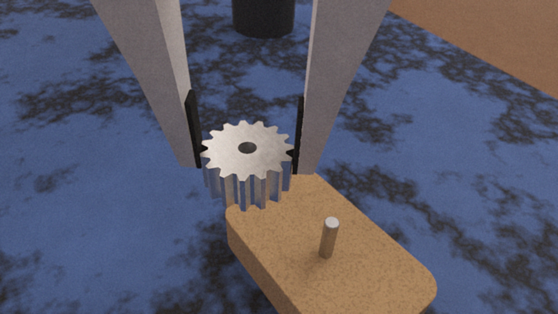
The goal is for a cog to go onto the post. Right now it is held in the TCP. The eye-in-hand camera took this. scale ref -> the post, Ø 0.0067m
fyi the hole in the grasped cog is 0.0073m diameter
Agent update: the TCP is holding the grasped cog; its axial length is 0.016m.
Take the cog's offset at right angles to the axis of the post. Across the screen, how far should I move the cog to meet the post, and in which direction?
37 mm to the right
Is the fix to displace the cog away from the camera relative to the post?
No
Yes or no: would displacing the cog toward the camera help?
Yes
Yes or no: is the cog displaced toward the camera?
No
